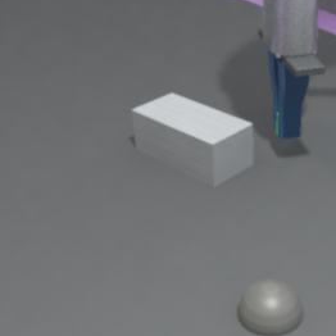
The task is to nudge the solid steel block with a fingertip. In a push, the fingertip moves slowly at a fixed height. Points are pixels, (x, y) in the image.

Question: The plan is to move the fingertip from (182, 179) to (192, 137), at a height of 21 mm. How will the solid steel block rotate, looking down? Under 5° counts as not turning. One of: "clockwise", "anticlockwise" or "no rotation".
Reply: anticlockwise
